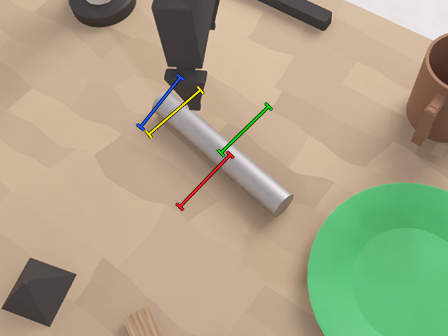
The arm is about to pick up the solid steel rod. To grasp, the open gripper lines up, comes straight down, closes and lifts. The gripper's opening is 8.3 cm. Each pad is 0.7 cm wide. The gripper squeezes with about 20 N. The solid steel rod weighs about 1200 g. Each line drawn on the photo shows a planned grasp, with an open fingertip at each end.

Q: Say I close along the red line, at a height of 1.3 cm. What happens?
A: A finger hits the solid steel rod on the way in.
